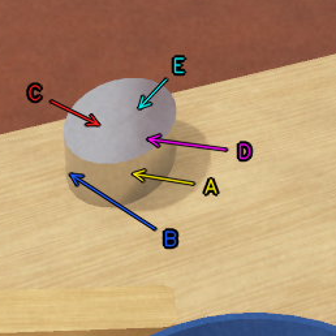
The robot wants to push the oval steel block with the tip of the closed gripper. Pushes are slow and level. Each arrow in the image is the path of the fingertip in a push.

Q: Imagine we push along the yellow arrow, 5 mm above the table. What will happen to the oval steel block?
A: It slides, and turns clockwise by about 20° (seen from above).
